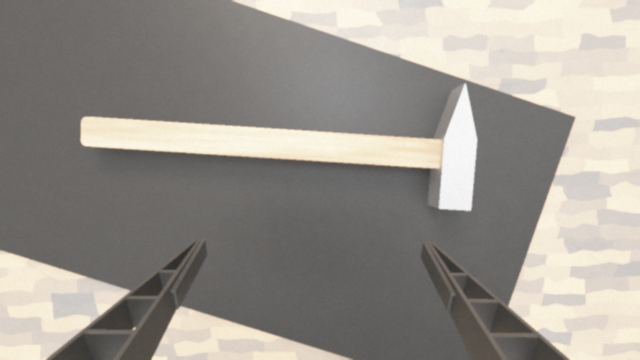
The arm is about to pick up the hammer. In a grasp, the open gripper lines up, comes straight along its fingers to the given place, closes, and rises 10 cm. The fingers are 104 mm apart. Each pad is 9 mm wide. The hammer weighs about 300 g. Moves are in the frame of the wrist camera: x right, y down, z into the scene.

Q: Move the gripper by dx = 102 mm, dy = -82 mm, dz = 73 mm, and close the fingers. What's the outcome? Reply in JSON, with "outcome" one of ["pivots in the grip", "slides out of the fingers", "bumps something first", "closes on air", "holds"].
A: {"outcome": "holds"}
